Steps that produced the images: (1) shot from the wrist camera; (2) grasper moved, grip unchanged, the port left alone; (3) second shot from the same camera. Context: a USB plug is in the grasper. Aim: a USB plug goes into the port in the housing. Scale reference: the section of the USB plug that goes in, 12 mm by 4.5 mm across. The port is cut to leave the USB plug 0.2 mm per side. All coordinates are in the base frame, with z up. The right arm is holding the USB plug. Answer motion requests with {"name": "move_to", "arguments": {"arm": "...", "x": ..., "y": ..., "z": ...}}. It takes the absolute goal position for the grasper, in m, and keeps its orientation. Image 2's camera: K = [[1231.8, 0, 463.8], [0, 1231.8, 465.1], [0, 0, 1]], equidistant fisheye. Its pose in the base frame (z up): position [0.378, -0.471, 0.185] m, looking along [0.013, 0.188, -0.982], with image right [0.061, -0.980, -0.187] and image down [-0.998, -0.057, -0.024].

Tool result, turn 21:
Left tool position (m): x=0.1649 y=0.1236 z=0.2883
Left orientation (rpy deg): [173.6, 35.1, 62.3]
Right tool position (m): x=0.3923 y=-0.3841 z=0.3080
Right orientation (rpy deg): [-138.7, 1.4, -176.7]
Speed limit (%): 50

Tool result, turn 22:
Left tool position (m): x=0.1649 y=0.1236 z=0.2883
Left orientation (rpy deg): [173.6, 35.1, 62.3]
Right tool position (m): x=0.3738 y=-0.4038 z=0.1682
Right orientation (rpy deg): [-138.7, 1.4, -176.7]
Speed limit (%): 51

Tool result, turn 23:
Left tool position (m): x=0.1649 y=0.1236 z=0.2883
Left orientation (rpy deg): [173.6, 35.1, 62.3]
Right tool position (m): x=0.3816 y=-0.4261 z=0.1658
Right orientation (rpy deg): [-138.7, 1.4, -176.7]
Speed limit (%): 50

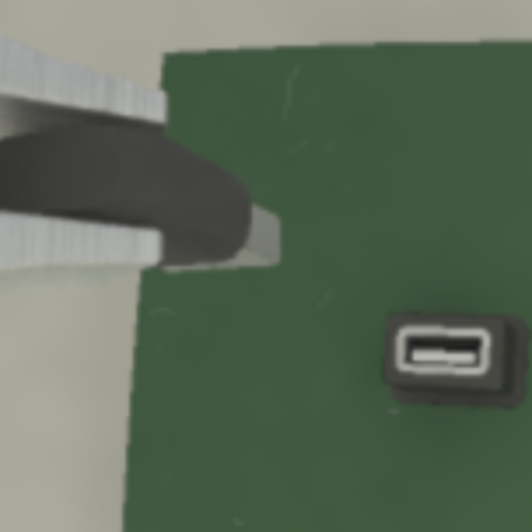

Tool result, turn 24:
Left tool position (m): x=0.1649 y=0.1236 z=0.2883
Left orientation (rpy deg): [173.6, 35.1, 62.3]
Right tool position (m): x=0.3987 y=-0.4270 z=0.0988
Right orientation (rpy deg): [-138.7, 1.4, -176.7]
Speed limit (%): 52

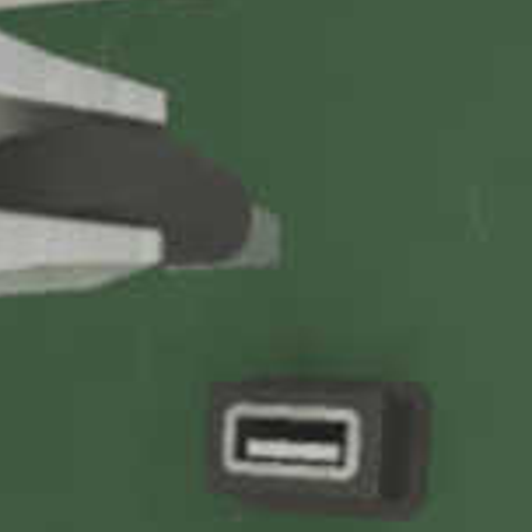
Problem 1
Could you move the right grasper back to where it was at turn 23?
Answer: {"name": "move_to", "arguments": {"arm": "right", "x": 0.3816, "y": -0.4261, "z": 0.1658}}
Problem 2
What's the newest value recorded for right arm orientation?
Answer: [-138.7, 1.4, -176.7]
